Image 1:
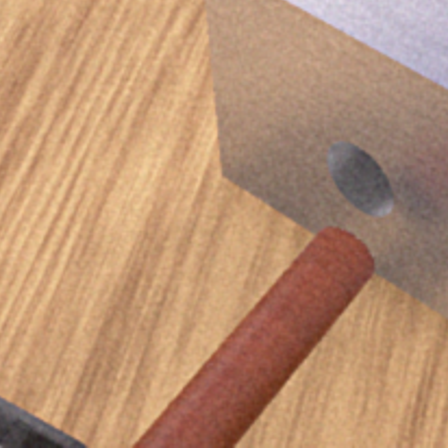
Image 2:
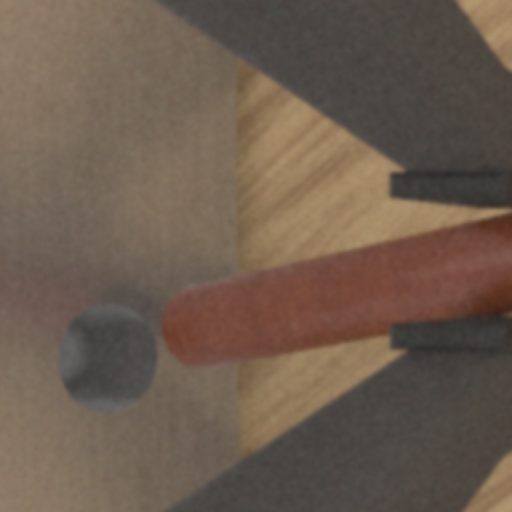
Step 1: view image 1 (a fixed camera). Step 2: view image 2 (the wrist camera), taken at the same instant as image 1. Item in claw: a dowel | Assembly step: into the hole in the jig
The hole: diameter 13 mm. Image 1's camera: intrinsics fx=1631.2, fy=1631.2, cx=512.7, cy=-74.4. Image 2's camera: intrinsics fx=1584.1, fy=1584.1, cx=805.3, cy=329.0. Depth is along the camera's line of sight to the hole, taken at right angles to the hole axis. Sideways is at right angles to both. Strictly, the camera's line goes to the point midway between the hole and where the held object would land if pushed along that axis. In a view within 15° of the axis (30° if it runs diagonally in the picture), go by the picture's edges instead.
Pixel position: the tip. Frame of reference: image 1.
[347, 252]

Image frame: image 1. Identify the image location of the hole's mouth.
[359, 179]

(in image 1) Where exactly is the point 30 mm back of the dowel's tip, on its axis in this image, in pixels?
[222, 400]

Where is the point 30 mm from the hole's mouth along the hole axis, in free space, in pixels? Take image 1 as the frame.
[210, 304]

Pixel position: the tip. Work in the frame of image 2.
[196, 328]

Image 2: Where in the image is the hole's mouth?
[109, 358]

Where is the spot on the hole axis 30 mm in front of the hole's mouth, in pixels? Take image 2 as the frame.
[273, 369]

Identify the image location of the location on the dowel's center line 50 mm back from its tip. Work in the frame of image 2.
[494, 266]

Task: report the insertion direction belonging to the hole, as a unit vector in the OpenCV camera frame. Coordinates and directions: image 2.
[-0.84, -0.03, 0.55]

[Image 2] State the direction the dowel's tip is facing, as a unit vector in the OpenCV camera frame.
[-0.83, 0.13, 0.55]

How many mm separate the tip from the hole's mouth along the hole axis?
7.0 mm

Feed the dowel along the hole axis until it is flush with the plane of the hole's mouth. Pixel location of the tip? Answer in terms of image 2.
[161, 326]

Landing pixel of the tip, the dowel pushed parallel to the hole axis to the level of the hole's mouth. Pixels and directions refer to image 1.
[378, 224]

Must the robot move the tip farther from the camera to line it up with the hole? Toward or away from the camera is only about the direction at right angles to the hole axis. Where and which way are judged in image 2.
no

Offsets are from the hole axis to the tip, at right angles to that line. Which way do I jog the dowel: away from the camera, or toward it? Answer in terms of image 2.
toward

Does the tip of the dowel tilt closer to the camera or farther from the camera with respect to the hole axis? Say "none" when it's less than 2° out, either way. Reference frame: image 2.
none

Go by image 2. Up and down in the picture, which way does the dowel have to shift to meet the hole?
Down

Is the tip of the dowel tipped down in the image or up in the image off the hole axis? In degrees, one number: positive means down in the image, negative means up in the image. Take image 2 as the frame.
9

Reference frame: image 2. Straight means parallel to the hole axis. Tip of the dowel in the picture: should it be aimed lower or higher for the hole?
higher

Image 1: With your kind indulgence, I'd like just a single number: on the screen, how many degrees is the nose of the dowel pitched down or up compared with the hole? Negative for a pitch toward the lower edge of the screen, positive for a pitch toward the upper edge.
+7°

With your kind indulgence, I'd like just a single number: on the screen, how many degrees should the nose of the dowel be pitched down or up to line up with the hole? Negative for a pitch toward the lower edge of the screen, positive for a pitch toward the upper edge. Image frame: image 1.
-7°
